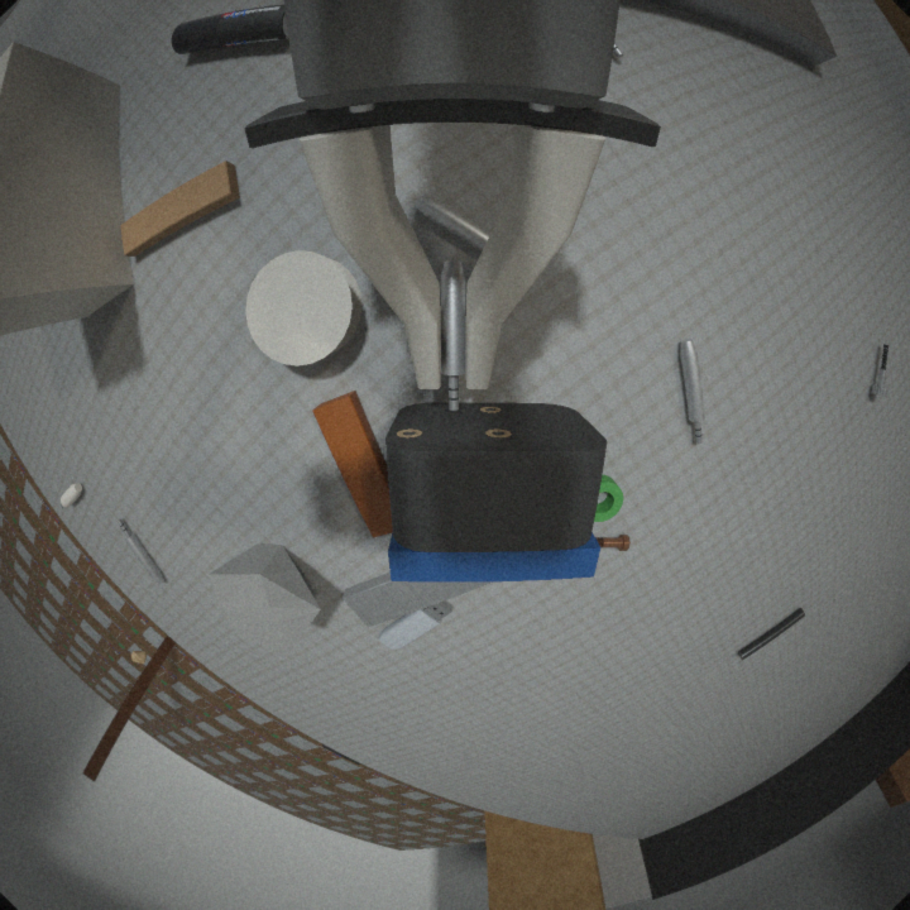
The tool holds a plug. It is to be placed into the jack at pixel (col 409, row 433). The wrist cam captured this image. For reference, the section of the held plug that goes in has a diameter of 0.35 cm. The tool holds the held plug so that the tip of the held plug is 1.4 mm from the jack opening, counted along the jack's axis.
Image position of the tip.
(453, 410)
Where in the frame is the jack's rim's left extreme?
(402, 433)
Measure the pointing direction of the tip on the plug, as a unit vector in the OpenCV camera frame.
[0.01, 0.93, 0.37]
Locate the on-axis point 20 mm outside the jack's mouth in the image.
(407, 371)
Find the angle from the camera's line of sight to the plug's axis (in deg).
75
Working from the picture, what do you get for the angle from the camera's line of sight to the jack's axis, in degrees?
71
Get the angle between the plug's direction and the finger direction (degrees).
38
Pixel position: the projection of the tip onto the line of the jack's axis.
(409, 429)
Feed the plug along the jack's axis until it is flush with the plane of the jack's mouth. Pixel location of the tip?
(453, 414)
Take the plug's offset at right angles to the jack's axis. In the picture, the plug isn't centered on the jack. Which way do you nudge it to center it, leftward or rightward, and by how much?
Leftward, 15.4 mm
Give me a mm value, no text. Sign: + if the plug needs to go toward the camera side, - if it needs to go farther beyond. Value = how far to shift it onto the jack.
21.2
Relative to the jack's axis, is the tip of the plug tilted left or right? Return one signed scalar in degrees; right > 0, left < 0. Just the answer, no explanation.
0
